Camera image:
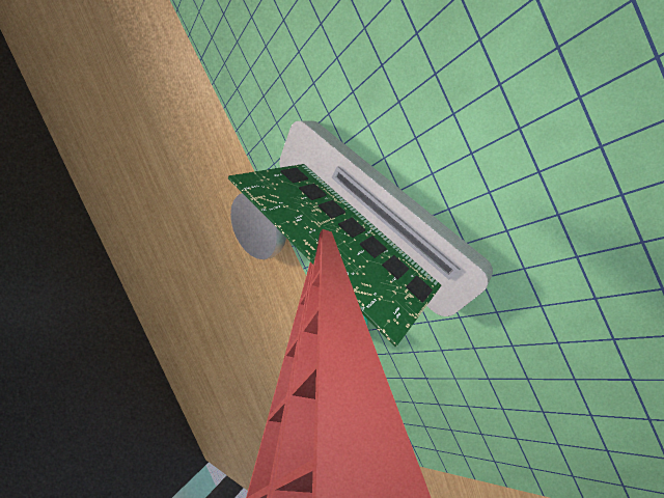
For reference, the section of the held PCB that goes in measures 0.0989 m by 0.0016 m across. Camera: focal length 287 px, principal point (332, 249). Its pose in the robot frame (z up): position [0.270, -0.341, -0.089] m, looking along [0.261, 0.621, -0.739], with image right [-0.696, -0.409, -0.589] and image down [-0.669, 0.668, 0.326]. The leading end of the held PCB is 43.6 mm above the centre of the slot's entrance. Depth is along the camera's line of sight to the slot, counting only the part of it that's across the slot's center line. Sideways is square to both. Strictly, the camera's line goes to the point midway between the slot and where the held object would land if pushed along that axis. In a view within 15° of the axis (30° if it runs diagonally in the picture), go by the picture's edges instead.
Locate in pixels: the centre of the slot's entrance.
(389, 220)
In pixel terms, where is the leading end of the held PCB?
(366, 220)
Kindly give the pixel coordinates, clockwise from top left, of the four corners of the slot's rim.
(338, 173), (451, 269), (447, 273), (336, 177)
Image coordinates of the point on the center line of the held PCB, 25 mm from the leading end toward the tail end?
(339, 233)
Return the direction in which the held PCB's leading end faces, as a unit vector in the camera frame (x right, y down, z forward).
[0.59, -0.32, 0.74]
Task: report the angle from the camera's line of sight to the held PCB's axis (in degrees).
34
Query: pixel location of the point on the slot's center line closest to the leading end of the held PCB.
(355, 239)
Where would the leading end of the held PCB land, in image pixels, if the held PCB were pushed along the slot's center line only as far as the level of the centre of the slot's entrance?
(400, 203)
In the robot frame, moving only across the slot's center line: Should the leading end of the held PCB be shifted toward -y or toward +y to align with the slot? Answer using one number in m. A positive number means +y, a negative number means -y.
0.014
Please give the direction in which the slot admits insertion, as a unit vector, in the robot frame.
[0.00, 0.00, -1.00]
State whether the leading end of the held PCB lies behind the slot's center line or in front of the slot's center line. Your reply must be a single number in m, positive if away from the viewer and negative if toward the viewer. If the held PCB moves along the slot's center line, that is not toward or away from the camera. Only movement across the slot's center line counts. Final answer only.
-0.013
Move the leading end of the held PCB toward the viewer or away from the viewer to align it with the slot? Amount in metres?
0.013 m away
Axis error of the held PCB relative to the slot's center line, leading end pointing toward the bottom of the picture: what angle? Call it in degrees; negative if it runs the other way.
0
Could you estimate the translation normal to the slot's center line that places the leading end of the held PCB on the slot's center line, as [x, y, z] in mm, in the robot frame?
[-0.8, 14.1, 0.0]
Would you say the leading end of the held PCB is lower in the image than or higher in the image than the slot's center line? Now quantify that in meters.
0.006 m higher
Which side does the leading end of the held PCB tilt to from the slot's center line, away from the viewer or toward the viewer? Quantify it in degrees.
0 degrees
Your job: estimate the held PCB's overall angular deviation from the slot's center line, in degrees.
0
